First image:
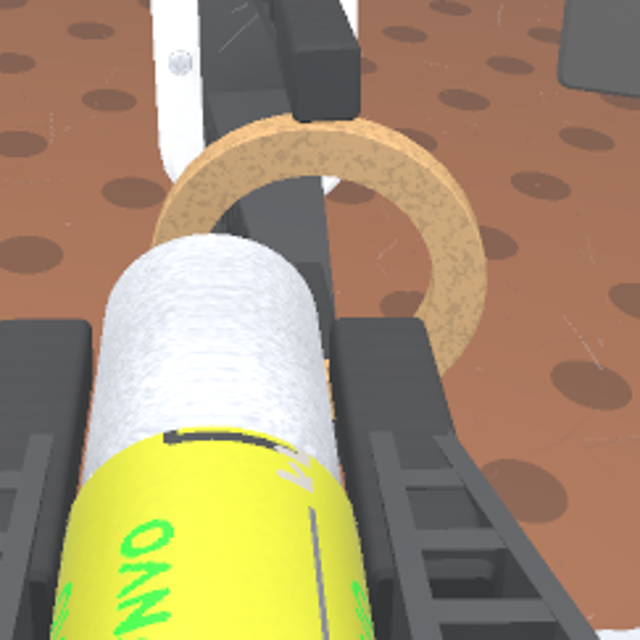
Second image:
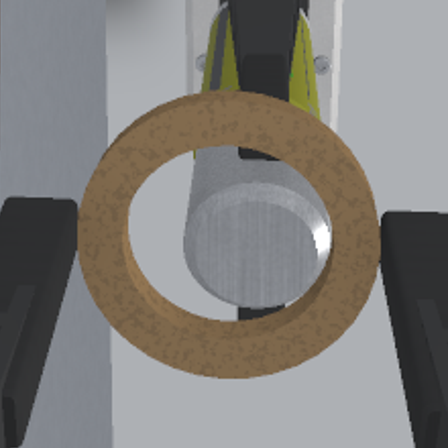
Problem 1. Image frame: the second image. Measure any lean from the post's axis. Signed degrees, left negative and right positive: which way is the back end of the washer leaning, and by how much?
-2°

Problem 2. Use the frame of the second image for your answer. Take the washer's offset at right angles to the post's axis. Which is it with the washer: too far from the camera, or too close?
Too close to the camera, 12.2 mm.

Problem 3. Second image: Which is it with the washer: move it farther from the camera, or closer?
Move it farther from the camera, 12.2 mm.

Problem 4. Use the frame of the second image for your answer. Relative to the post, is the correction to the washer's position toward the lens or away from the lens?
Away from the lens

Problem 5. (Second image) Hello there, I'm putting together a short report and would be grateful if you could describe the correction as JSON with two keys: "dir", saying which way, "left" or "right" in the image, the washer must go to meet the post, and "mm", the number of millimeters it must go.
{"dir": "right", "mm": 3.9}

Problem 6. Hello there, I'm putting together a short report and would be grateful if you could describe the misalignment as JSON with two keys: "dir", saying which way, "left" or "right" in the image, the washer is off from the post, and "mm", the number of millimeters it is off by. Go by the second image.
{"dir": "left", "mm": 3.9}

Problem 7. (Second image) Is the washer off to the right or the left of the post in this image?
The left

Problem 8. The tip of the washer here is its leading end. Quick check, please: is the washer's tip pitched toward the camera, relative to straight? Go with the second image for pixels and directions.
No
